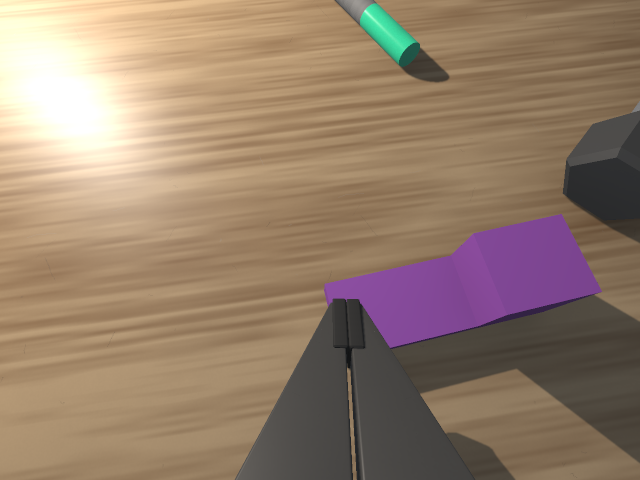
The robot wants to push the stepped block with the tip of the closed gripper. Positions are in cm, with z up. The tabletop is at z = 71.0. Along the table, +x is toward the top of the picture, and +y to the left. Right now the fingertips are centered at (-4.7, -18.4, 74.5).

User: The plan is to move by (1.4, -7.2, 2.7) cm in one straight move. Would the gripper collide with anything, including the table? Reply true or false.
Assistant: false
